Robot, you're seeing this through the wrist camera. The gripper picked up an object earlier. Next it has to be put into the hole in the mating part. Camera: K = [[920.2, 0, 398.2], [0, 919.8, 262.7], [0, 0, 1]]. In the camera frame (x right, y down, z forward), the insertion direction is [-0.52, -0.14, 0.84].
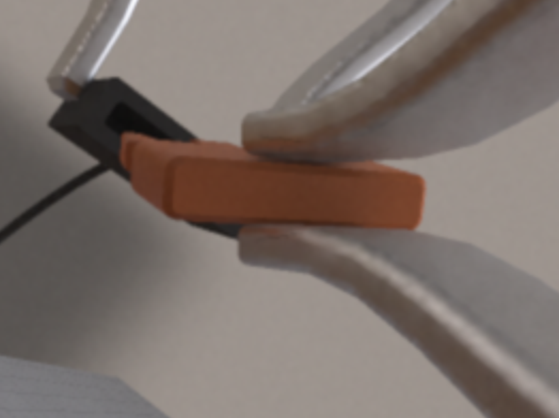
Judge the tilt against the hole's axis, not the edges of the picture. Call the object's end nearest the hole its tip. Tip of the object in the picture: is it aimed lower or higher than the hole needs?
higher
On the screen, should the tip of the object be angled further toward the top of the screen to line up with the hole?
No
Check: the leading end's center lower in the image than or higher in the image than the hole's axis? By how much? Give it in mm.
higher, 2.1 mm
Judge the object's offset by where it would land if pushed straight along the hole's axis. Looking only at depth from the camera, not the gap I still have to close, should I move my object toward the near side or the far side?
Toward the far side.
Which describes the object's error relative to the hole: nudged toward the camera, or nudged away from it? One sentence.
It's nudged toward the camera.
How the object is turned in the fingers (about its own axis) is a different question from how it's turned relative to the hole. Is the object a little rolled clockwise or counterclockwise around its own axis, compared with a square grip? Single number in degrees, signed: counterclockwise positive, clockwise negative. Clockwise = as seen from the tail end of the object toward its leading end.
-1
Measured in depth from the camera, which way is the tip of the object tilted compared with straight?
Away from the camera
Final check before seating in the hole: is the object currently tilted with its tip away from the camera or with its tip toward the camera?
It is tilted with its tip 3° away from the camera.
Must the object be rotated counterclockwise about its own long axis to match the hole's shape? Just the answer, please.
no
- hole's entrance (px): [181, 162]
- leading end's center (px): [207, 154]
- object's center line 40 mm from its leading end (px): [292, 191]
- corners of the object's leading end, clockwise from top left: [122, 132], [288, 147], [285, 174], [120, 162]
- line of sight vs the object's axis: 17°
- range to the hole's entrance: 18.4 cm
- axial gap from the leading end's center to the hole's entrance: 24.2 mm
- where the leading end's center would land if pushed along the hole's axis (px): [163, 149]
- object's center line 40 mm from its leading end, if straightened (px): [312, 166]
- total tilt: 6°
